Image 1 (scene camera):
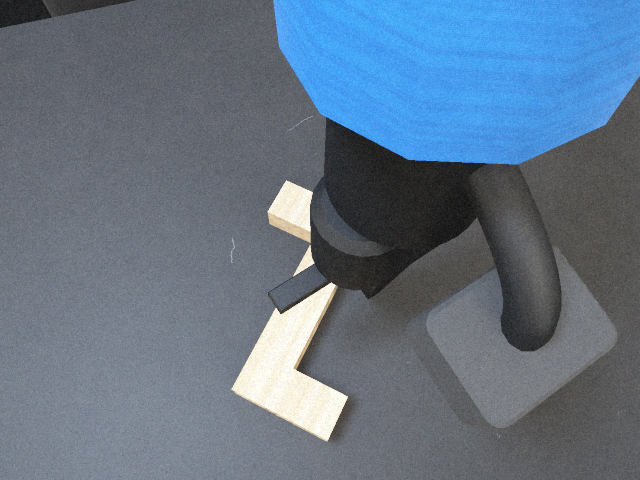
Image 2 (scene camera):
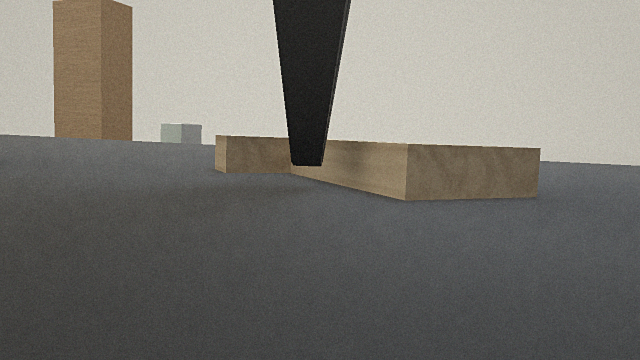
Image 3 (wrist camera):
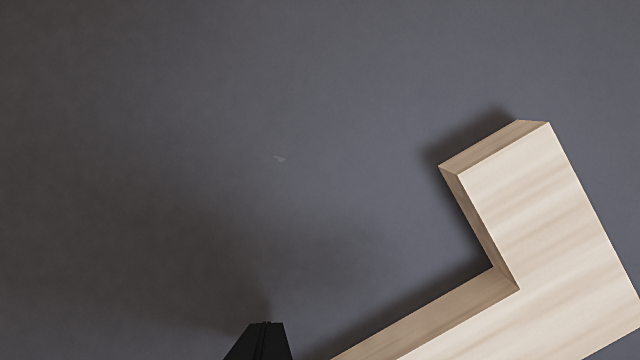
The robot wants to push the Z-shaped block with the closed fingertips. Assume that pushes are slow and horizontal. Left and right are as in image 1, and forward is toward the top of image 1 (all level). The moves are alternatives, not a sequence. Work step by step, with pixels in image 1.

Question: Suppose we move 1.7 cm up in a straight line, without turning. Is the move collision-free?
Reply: Path of the gripper's tip: (368, 289) to (371, 279)
Height above the table: 0.8 cm to 2.4 cm
Nothing is in the way.
Answer: Yes.

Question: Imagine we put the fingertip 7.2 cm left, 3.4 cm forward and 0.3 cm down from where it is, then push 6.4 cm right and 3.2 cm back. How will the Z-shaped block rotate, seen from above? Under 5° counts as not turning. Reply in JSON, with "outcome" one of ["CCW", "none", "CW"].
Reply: Center of mass: (305, 302)
Path: (242, 234) to (352, 287)
Looking along the push, its line passes 2.1 cm left of the center of mass.
Pushing on the left turns it clockwise.
Answer: {"outcome": "CW"}
